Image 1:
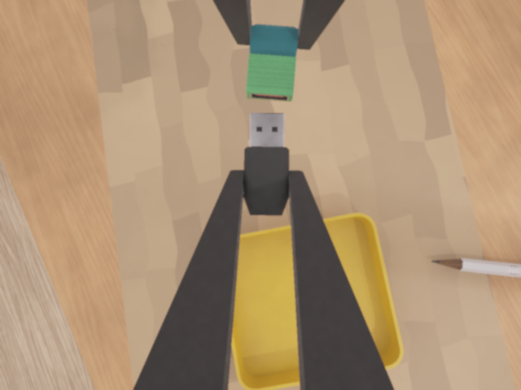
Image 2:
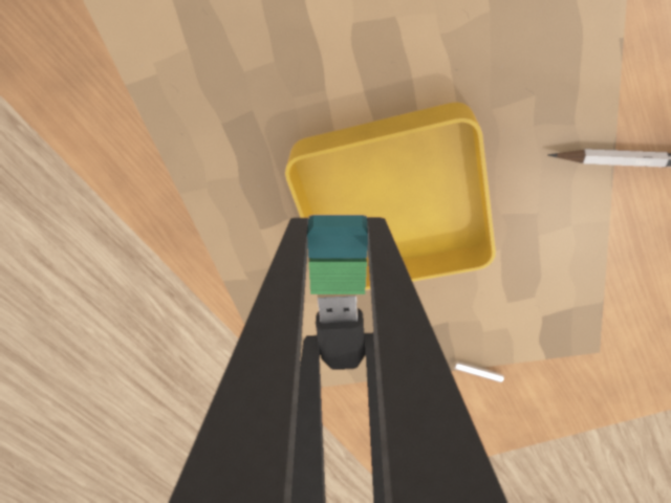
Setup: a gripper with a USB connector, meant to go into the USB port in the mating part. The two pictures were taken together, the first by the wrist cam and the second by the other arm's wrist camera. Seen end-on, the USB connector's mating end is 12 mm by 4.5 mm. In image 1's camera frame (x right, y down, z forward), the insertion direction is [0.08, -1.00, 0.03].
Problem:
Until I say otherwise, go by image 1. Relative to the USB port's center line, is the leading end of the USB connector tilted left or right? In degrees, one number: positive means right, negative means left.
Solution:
-4
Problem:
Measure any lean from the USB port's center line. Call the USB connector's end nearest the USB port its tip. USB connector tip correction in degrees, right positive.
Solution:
4
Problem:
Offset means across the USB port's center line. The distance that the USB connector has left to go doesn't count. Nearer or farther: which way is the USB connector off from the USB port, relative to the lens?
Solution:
Farther
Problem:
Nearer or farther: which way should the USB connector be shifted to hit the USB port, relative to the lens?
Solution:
Nearer
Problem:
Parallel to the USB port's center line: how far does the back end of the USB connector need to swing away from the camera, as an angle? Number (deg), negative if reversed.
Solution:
-1
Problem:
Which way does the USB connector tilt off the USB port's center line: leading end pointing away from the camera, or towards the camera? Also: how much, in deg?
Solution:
towards, 1°
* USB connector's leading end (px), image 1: (267, 114)
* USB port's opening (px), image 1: (269, 97)
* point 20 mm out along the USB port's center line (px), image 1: (264, 154)
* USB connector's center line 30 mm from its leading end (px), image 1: (266, 199)
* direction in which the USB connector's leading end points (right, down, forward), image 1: [0.01, -1.00, 0.02]
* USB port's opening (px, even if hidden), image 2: (337, 285)
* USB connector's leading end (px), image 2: (336, 291)
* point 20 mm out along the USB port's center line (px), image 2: (337, 329)
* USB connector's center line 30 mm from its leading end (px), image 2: (342, 351)
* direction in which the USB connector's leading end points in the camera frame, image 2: [-0.07, -0.75, -0.66]
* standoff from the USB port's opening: 5.4 mm
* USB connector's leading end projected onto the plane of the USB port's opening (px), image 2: (336, 279)
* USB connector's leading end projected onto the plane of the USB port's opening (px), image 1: (268, 99)
